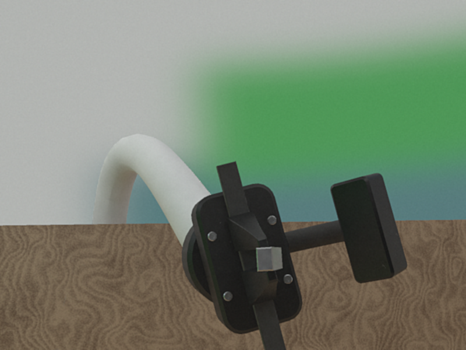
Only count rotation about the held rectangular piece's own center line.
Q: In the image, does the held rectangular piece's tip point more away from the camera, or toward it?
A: Toward
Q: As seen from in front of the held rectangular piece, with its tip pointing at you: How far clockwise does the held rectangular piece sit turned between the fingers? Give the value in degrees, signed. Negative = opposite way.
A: 11
